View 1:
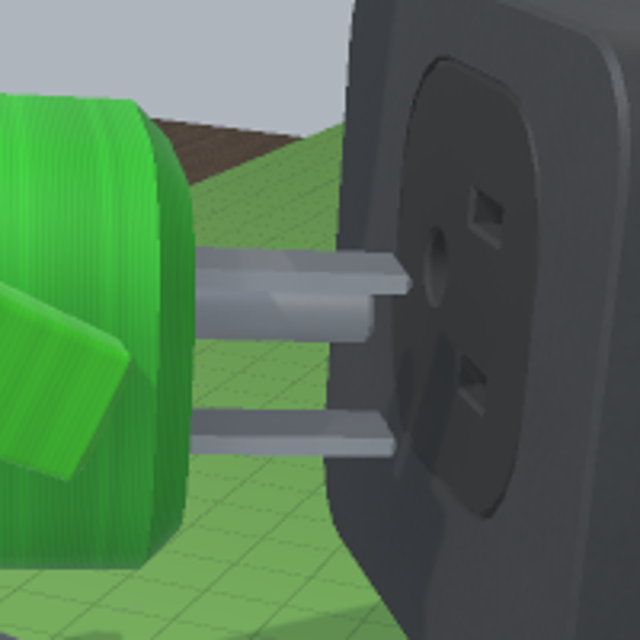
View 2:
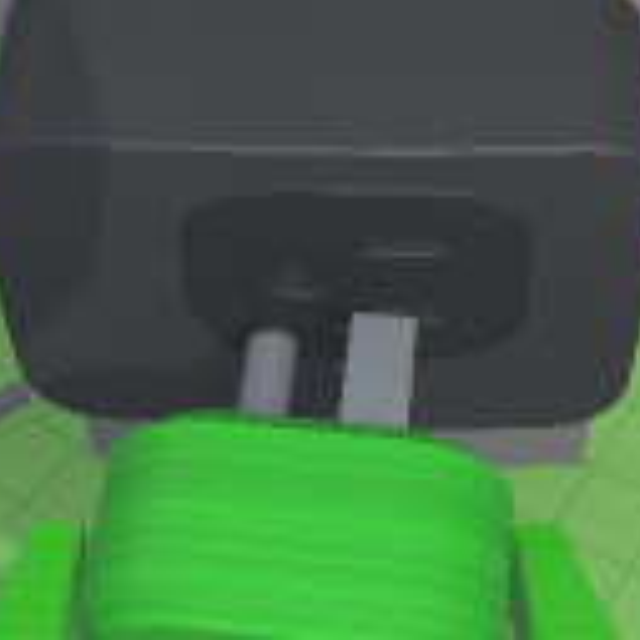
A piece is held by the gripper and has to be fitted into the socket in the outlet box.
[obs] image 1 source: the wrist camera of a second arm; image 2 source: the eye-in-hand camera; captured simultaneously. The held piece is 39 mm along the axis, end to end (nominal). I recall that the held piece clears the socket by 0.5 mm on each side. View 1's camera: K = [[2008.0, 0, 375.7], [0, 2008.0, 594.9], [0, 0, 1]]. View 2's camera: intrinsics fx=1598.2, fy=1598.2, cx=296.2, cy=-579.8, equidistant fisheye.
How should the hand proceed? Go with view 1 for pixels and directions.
Tilt the piece's rear end 4 deg toward the camera, pivoting on its tip. Shift the piece 4 mm up in the image and 3 mm toward the camera. Then push it straight in.
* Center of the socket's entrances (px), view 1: x=457, y=284
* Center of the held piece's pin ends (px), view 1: x=383, y=335
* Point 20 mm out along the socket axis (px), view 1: x=201, y=281
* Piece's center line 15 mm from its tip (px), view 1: x=193, y=330
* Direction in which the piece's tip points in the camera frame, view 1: [0.98, 0.00, 0.20]
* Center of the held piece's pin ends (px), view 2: x=331, y=345
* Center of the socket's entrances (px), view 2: x=356, y=282
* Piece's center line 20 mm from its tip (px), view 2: x=308, y=512
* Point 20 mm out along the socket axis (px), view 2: x=350, y=448
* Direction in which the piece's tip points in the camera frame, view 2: [0.12, -0.42, 0.90]
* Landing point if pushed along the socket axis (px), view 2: x=333, y=306
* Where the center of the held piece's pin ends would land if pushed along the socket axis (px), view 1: x=443, y=335
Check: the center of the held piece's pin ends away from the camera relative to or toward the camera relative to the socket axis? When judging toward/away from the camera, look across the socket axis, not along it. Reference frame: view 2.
Away
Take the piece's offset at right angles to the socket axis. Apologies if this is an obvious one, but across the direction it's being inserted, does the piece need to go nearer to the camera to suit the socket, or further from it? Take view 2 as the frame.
nearer
